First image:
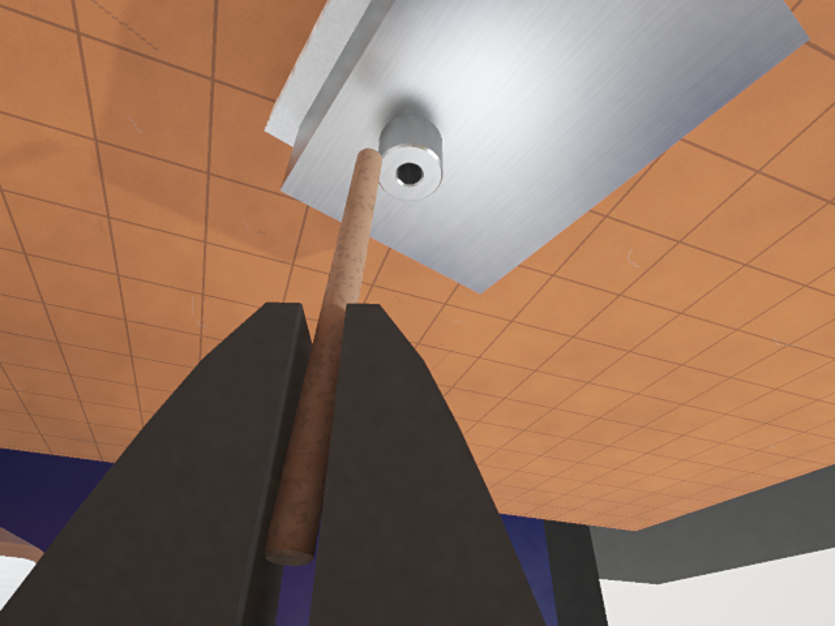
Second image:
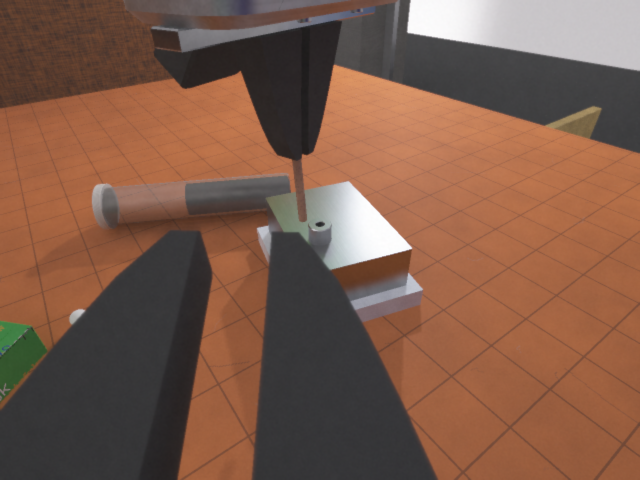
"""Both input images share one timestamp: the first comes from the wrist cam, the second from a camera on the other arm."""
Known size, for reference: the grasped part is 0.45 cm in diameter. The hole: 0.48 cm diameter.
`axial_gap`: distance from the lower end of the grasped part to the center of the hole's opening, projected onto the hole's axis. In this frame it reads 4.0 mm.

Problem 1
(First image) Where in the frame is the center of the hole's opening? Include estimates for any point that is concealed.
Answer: [409, 175]
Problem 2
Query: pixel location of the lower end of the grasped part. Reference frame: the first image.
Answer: [369, 158]
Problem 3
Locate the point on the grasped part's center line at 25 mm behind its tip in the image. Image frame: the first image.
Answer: [349, 258]
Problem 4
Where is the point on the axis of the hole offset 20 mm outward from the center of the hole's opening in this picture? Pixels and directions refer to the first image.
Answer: [406, 249]
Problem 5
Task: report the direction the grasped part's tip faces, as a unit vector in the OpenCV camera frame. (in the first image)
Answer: [0.05, -0.76, 0.64]
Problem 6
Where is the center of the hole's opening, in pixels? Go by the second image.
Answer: [319, 224]
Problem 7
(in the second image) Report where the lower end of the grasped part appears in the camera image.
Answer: [303, 220]
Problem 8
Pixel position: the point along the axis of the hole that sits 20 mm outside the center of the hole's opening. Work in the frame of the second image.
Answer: [319, 191]
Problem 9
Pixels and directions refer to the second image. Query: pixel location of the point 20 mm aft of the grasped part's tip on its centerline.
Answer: [299, 187]
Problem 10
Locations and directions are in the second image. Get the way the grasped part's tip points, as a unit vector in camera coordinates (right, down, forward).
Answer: [0.07, 0.80, 0.60]
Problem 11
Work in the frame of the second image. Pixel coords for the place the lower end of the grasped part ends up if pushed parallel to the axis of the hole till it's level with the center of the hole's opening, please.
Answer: [303, 226]
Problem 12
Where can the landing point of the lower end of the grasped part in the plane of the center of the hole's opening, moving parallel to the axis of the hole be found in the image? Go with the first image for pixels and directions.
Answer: [371, 145]
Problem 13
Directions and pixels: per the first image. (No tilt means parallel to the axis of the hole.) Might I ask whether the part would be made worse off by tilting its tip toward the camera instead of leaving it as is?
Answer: No
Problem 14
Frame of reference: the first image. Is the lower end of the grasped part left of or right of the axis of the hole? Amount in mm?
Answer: 7 mm left
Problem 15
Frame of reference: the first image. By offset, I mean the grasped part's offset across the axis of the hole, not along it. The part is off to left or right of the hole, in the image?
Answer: Left
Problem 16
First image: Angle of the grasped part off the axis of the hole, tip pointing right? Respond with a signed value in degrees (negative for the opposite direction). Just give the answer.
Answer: 2
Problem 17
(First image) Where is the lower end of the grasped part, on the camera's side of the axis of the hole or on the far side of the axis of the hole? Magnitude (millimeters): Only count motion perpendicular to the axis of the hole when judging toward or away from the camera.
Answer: 5 mm to the camera's side
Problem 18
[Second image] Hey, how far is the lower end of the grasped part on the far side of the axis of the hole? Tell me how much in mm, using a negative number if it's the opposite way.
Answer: -2
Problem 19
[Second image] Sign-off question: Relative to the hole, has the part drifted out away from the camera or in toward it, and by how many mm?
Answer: In toward the camera, 2 mm
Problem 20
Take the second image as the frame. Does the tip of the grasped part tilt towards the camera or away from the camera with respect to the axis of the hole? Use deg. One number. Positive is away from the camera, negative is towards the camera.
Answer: 0
